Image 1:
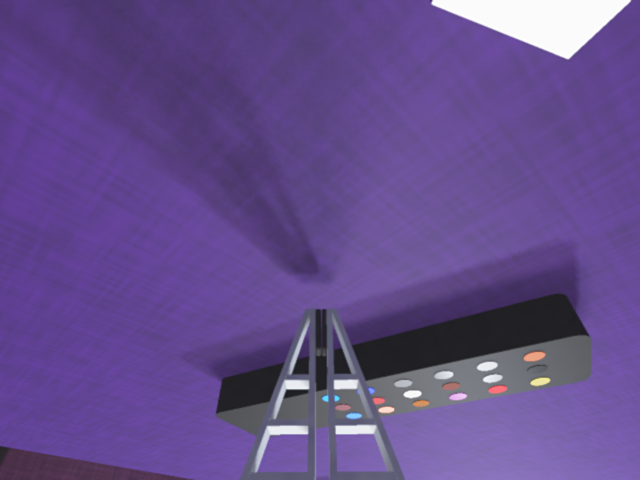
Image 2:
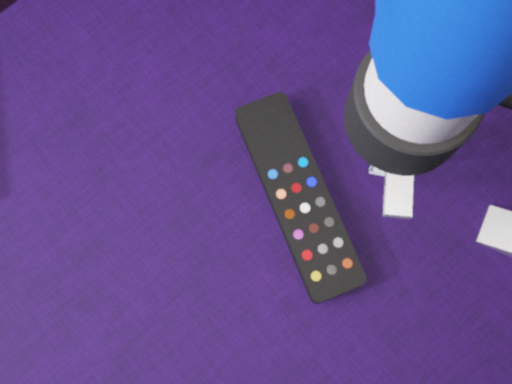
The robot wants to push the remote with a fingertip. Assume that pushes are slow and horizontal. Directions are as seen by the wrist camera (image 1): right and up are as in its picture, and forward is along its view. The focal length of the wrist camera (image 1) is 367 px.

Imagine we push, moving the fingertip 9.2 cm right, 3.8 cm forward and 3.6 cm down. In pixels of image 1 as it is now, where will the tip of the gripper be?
(529, 377)

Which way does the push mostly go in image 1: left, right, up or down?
right

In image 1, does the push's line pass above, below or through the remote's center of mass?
Above it

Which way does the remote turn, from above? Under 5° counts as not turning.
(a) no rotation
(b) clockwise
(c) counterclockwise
b

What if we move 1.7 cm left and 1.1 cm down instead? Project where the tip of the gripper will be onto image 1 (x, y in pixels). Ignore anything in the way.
(272, 344)

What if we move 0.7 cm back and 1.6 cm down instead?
(321, 369)
